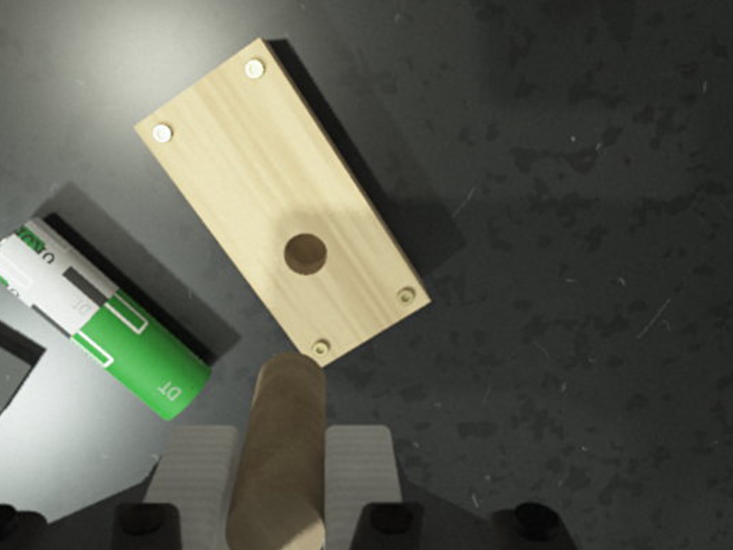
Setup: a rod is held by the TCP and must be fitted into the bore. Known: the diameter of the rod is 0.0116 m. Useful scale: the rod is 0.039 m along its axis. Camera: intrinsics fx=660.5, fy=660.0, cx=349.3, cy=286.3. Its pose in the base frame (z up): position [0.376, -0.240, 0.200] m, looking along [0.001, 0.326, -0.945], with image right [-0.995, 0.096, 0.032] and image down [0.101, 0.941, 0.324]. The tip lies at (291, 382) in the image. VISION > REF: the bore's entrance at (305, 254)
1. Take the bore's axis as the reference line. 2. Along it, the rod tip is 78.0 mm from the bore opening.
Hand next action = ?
It's lined up and straight, so push it straight in.
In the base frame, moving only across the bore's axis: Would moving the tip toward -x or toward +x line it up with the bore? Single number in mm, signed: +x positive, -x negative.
0
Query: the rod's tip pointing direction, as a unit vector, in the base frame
[0.00, 0.00, -1.00]
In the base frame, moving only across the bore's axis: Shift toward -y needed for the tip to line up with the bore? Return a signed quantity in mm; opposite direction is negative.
0
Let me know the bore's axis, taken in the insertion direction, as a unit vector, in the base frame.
[0.00, 0.00, -1.00]
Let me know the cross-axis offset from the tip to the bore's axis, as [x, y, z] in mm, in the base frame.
[0.0, -0.4, 0.0]
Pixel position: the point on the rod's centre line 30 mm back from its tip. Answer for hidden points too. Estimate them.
(279, 489)
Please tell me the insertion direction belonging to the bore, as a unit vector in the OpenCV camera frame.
[-0.03, -0.32, 0.95]
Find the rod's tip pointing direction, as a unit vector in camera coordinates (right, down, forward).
[-0.03, -0.32, 0.95]
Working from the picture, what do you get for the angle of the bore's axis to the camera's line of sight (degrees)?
16°
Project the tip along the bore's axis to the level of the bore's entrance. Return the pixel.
(305, 255)
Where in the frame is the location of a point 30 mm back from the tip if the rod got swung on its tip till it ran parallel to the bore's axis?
(279, 489)
